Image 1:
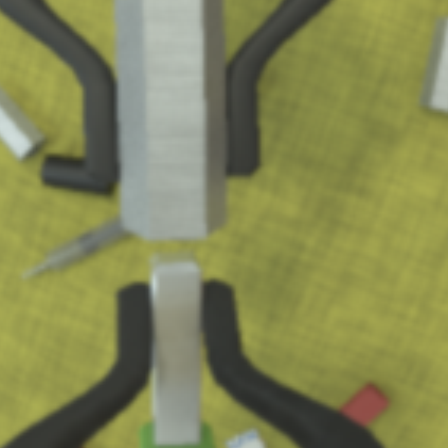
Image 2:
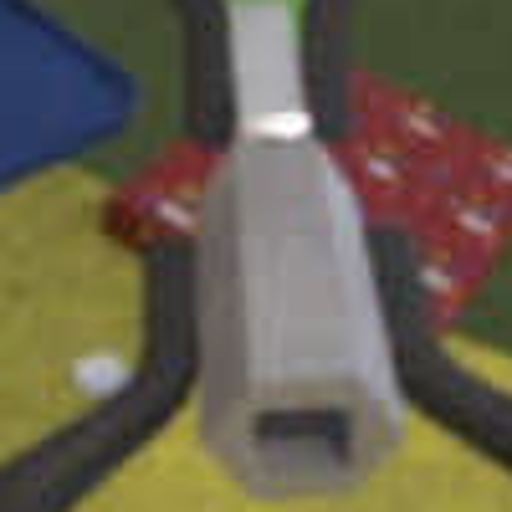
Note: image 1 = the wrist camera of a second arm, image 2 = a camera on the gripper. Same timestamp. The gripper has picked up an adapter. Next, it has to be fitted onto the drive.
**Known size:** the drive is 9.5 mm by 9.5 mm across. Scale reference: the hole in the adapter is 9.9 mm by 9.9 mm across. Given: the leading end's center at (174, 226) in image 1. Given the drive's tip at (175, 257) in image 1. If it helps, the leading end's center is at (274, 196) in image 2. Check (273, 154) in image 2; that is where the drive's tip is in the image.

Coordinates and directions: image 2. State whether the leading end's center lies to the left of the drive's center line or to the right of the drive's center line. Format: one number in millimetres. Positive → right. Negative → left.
-1

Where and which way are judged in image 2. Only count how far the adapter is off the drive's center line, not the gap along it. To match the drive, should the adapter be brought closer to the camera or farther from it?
Closer

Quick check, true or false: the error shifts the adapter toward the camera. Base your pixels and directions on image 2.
False

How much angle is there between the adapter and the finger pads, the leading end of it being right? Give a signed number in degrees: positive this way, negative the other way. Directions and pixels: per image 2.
0

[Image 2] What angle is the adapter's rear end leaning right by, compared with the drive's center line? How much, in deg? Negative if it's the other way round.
0

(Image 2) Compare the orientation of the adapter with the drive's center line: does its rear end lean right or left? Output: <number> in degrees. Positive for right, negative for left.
0

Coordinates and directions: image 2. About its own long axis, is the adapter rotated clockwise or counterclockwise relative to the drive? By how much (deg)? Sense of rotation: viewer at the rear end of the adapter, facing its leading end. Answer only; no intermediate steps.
0 degrees

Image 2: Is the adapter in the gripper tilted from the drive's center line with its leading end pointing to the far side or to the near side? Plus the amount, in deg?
0 degrees
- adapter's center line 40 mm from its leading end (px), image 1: (170, 19)
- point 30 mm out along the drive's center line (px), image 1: (172, 102)
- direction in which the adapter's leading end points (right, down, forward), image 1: [0.03, 0.99, 0.10]
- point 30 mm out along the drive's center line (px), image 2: (291, 295)
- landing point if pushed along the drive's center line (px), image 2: (272, 175)
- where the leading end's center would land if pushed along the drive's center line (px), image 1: (175, 251)
